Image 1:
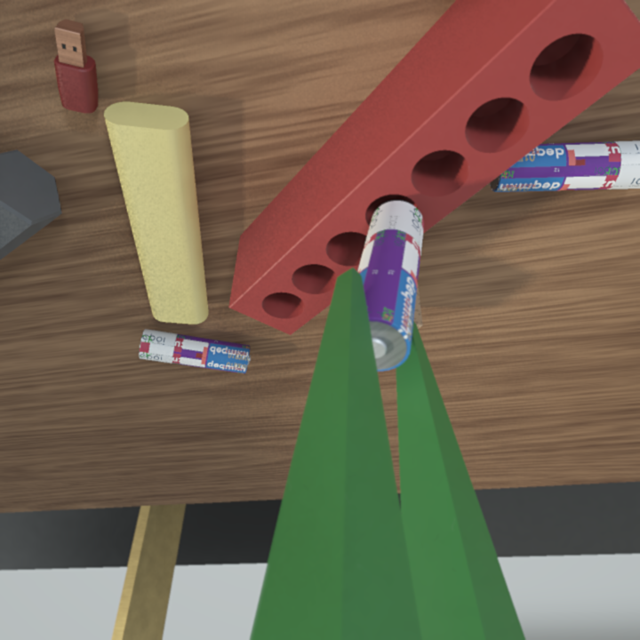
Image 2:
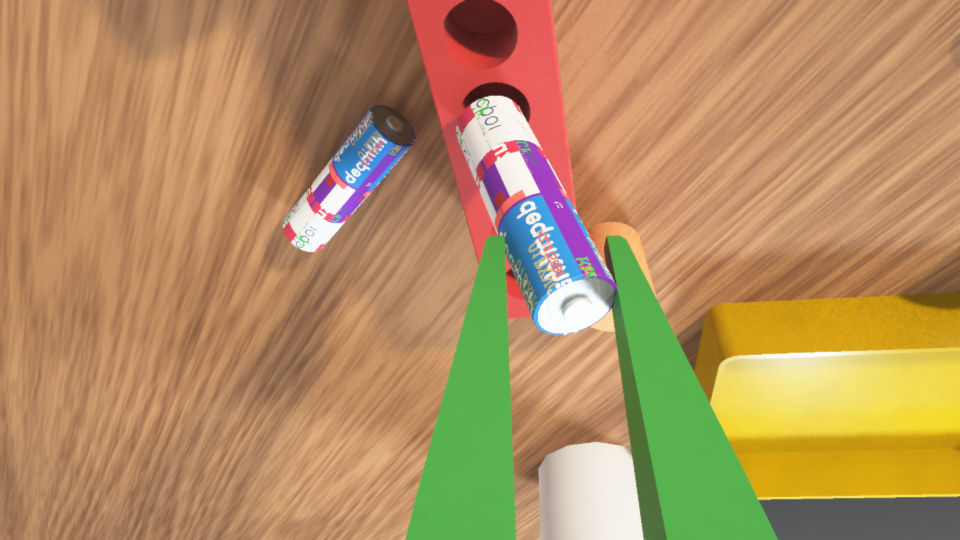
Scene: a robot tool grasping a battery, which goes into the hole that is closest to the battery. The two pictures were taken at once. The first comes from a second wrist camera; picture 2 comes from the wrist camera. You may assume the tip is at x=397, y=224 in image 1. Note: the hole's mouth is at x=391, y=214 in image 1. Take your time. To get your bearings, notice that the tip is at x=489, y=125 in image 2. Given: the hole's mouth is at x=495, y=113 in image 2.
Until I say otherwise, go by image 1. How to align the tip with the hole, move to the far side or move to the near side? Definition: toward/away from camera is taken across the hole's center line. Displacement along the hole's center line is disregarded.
near side
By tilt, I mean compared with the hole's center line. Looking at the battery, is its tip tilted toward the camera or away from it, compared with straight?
away
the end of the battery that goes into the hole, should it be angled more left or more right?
left
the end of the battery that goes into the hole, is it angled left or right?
right
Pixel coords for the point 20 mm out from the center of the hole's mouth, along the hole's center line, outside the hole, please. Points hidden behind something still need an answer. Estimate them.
x=395, y=256
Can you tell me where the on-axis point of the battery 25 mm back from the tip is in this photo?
x=390, y=262
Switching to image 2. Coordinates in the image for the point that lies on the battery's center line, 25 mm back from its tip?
x=517, y=183
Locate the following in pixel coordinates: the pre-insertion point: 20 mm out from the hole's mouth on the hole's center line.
x=494, y=158
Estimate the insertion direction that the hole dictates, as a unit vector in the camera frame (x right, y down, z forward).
[0.04, -0.72, 0.69]
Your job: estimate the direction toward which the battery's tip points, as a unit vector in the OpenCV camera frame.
[-0.26, -0.71, 0.66]
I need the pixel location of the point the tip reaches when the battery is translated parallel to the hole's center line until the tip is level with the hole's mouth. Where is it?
x=489, y=116
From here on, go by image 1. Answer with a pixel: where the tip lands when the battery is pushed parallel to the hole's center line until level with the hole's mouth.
x=396, y=216
